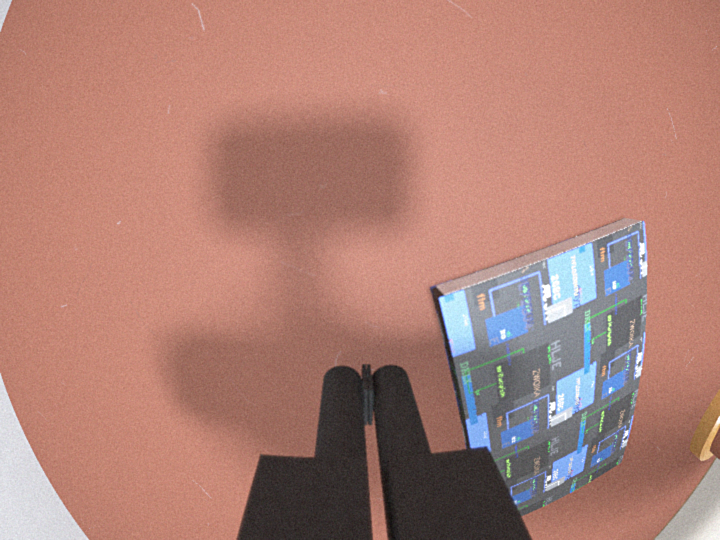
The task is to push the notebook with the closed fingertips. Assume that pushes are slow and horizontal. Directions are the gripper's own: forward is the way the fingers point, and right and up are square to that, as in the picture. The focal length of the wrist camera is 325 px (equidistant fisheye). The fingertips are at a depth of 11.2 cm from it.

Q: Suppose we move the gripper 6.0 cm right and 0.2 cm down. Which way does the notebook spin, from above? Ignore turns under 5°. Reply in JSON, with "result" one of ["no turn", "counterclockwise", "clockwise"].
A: {"result": "clockwise"}

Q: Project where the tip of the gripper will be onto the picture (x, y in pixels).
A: [515, 374]

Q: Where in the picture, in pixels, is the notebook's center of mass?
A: [561, 405]

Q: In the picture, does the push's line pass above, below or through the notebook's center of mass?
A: Above it
